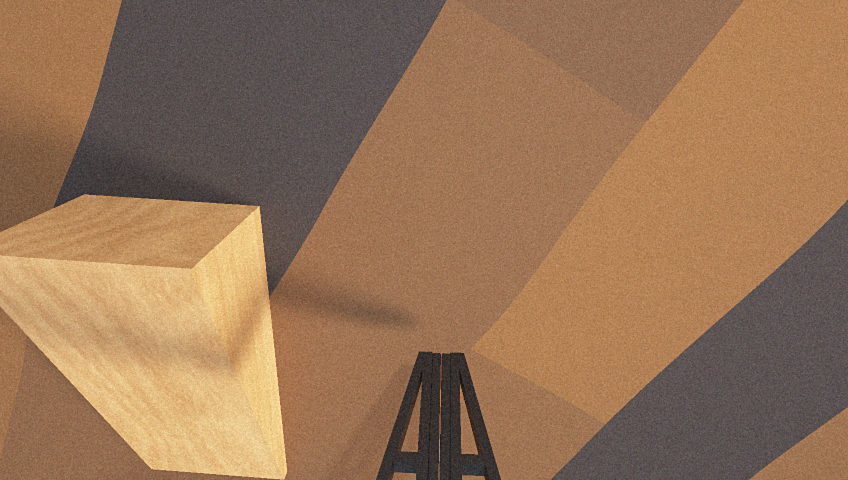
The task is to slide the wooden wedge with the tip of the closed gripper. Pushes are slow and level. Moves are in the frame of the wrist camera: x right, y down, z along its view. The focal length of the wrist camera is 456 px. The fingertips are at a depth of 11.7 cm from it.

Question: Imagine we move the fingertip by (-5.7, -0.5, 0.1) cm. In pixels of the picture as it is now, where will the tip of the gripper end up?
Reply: (218, 337)

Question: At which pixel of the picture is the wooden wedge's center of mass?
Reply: (171, 340)

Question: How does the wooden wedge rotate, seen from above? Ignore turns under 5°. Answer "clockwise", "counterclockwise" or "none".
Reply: none
